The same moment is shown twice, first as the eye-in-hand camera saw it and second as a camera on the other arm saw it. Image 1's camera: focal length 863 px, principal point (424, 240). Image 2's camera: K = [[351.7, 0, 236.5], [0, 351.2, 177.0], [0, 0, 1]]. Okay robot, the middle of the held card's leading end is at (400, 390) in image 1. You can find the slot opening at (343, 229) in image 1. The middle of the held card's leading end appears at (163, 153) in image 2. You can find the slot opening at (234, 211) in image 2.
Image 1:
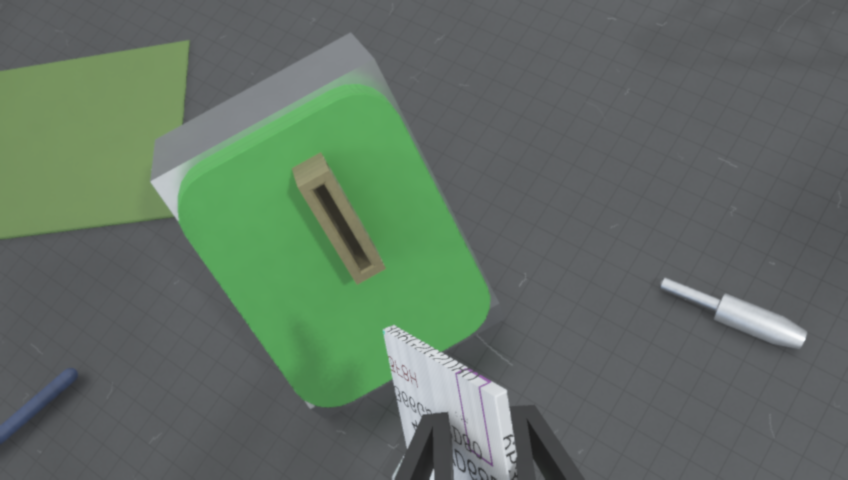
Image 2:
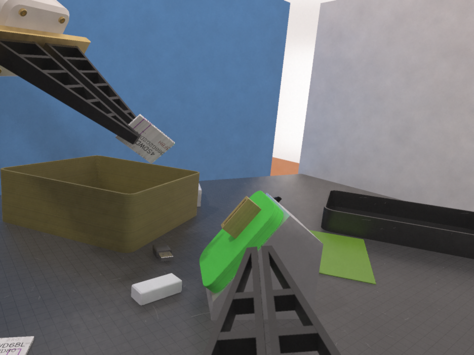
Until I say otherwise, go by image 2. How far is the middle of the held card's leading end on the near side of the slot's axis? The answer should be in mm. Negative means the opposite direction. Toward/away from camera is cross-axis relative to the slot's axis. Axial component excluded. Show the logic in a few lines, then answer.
Image 2: leading end at (163, 153), slot at (234, 211)
Image 1: leading end at (400, 390), slot at (343, 229)
Let g be the gap along the axis, d the offset away from image 2's camera, and s the offset downward in image 2
s ≈ -0.4 mm
In image 2 it looks 66.0 mm out along the axis: 0.95 g + 0.32 d = 66.0
In image 1 it looks -1.4 mm across the axis (right is positive): -0.97 d + 0.26 s = -1.4
Solving: g = 69.0 mm, d = 1.3 mm
Answer: -1.3
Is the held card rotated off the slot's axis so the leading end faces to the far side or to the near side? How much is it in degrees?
20° to the far side
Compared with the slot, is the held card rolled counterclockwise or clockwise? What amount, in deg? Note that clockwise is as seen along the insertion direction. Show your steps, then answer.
Across its leading end, its midline runs from (151, 163) to (175, 143)
Matched to the slot, that would run from (152, 165) to (174, 140)
So it's rolled about 19° clockwise
Answer: 19° clockwise
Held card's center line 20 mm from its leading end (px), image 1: (465, 435)
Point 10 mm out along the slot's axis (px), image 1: (350, 246)
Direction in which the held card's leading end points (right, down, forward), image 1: [-0.51, -0.20, 0.83]
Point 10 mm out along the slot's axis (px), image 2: (224, 204)
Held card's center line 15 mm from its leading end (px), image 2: (147, 140)
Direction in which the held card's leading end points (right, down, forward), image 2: [0.62, 0.53, 0.58]
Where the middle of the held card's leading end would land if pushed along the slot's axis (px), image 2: (234, 211)
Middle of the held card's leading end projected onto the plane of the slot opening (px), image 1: (338, 231)
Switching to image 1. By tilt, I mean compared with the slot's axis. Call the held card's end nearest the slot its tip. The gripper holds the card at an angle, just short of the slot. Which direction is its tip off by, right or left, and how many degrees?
Left, 19 degrees
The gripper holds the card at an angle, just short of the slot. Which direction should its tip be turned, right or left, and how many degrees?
Right, 19 degrees
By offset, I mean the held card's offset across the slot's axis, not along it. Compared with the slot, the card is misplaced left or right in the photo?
Left
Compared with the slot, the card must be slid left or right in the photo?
Right
